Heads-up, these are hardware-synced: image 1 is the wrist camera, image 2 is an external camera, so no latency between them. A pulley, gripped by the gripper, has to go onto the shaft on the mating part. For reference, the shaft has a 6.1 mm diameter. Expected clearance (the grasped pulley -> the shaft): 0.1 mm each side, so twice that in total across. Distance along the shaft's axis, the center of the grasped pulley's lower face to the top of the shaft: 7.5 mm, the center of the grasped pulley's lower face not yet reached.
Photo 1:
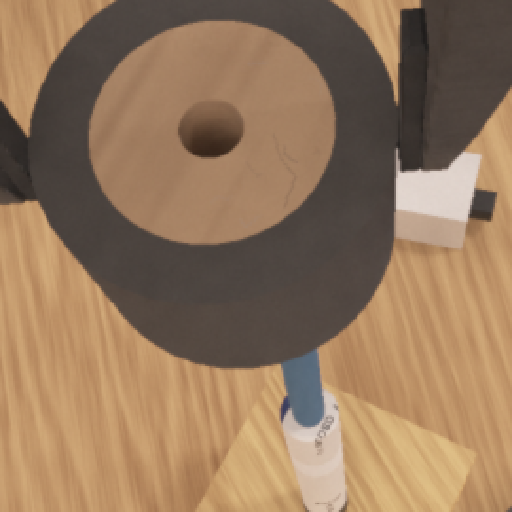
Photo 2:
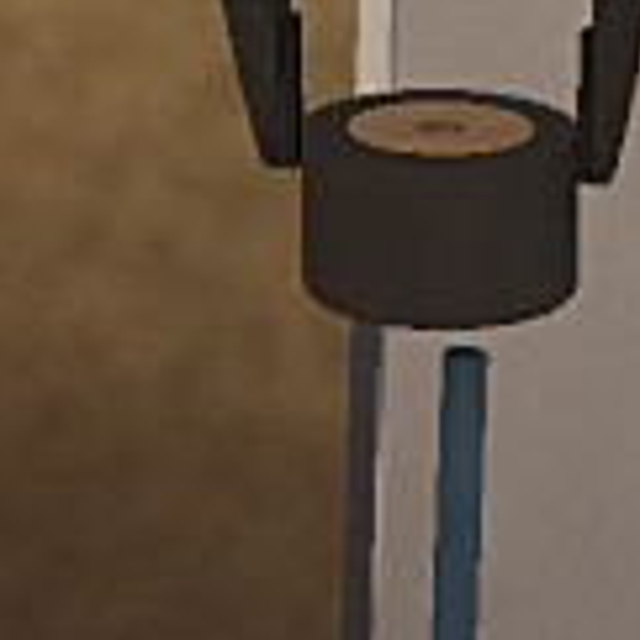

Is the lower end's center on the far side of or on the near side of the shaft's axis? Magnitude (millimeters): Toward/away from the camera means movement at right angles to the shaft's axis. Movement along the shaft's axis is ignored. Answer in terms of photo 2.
3.9 mm to the far side
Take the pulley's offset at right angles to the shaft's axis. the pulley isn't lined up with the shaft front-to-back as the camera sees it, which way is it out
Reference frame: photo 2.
back, away from the camera
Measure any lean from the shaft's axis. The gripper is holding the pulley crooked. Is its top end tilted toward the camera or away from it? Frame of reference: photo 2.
toward
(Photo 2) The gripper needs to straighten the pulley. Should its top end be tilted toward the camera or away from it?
away
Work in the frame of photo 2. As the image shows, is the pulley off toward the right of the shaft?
No
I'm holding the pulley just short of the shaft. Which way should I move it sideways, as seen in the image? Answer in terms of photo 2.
Right.
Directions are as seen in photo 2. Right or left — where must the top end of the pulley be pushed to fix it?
It must be pushed to the right.
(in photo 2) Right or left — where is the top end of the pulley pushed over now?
It is pushed over to the left.
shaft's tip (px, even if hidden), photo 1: x=283, y=278
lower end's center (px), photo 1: x=244, y=226
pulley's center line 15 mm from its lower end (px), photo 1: x=223, y=164
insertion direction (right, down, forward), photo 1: [0.04, 0.31, 0.95]
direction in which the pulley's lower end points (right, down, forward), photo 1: [0.06, 0.23, 0.97]
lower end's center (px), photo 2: x=441, y=287
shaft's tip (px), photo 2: x=465, y=351
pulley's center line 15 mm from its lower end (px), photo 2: x=440, y=178
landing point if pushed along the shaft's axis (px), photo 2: x=439, y=342
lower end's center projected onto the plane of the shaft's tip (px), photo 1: x=252, y=256
